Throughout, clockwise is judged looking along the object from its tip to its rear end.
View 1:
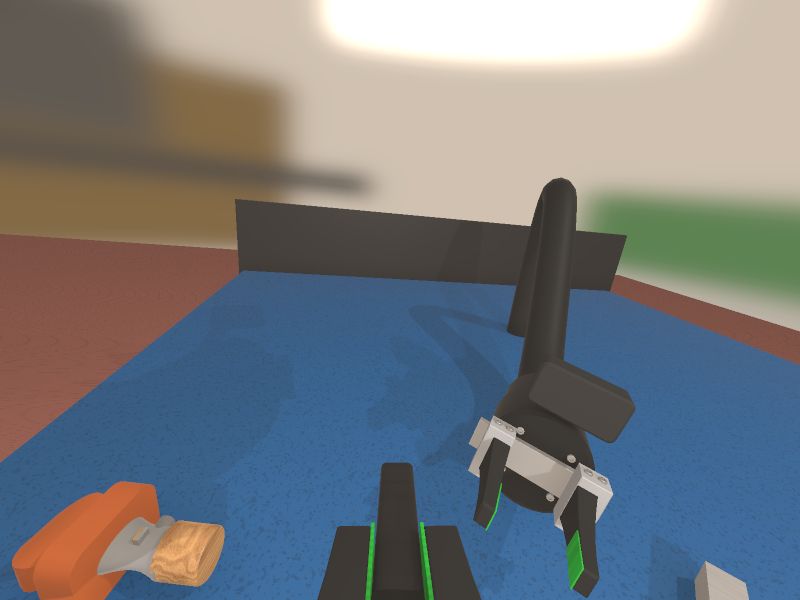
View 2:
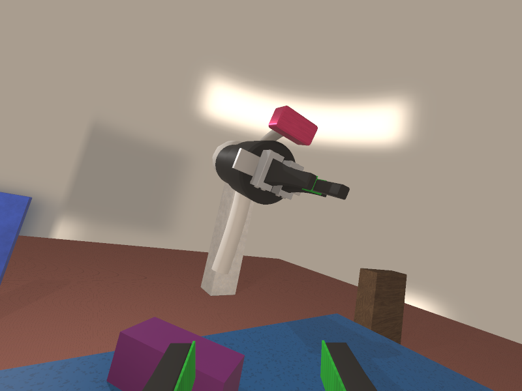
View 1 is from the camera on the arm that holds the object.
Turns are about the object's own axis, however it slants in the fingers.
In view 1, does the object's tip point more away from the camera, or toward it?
away

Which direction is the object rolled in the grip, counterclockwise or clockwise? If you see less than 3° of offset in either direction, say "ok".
ok
